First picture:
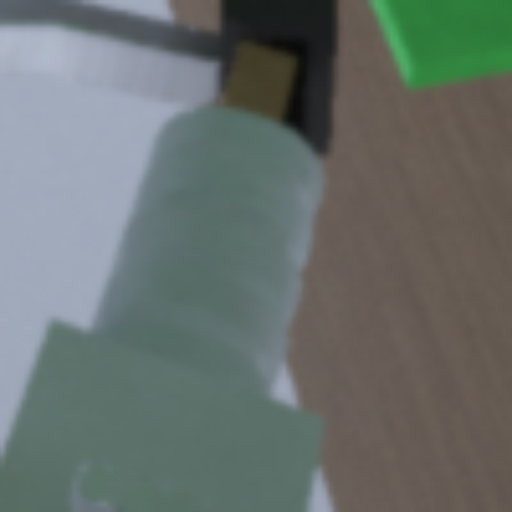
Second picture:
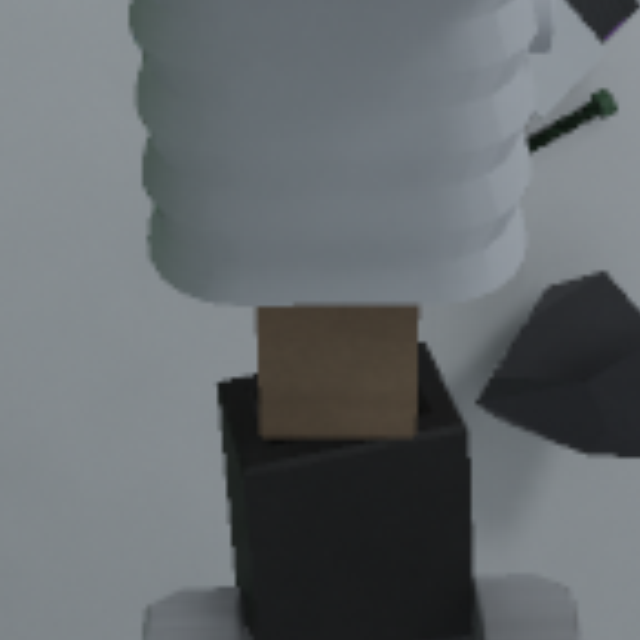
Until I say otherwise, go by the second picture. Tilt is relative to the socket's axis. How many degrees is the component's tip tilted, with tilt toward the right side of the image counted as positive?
-2°

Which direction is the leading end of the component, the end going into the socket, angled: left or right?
left

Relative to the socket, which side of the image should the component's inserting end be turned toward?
Right

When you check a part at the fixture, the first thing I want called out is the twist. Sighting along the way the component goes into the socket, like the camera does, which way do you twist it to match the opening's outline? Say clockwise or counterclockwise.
counterclockwise

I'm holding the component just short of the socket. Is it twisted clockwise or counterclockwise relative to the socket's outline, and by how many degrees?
Clockwise, 14 degrees.

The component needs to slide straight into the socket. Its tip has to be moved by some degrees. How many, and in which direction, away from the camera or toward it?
10 degrees, toward the camera.

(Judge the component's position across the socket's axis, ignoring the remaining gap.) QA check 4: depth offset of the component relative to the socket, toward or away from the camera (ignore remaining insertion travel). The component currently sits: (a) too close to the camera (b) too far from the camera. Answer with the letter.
a

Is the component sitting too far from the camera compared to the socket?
No

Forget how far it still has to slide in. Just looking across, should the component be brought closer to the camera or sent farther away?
farther away
